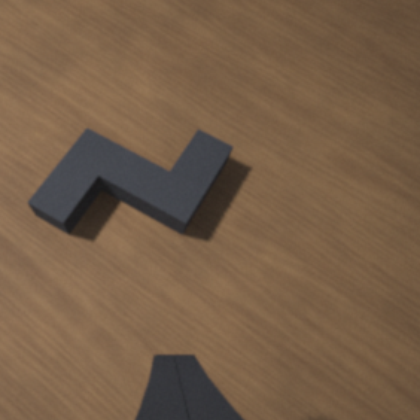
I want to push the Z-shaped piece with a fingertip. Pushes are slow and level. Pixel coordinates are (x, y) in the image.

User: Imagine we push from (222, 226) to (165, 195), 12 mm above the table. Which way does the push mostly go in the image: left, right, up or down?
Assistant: left

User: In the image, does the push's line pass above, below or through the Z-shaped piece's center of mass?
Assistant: Through it

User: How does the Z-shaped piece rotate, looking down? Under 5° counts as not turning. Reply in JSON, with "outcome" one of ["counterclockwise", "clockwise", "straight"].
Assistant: {"outcome": "straight"}
